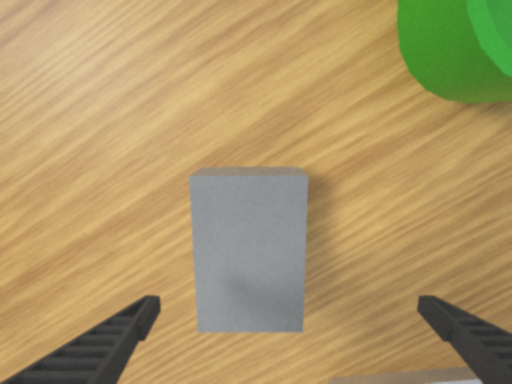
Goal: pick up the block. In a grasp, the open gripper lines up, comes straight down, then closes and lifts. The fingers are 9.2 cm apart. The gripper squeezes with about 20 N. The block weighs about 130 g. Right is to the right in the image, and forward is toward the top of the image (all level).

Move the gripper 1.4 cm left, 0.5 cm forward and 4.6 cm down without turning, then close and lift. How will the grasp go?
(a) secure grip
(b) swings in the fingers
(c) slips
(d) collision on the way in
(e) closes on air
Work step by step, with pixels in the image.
Open fingertips: (162, 241) and (343, 241)
Their height above the table: 2.3 cm
Way in: clear.
The fingers overlap it by 0.9 cm from their tips.
Width at the pads: 5.3 cm
Once gripped, the pads press on it head-on.
Weight: about 130 g
Center of mass: (250, 246), 0.5 cm horizontally from the middle of where it's gripped
The pads can hold that.
Answer: a

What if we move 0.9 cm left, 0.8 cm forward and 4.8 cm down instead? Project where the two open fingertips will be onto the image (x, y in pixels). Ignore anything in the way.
(173, 234) and (352, 233)

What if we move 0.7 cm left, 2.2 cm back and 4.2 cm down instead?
(176, 292) and (354, 292)

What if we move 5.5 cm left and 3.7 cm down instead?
(73, 257) and (262, 257)

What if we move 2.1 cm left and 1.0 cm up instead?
(89, 319) and (368, 319)
